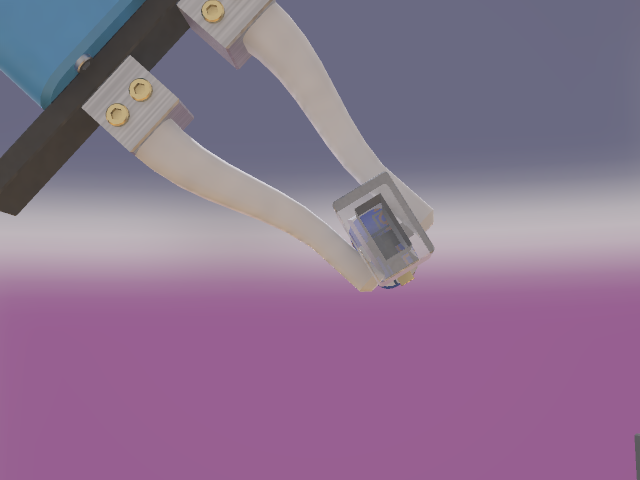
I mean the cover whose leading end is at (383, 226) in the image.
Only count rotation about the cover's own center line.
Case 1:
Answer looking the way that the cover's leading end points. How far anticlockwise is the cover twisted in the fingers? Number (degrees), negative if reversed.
16

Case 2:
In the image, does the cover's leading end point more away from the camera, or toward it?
Toward

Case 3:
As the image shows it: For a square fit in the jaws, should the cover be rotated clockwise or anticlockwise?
Anticlockwise

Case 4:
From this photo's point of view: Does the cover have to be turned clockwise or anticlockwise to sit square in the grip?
Anticlockwise
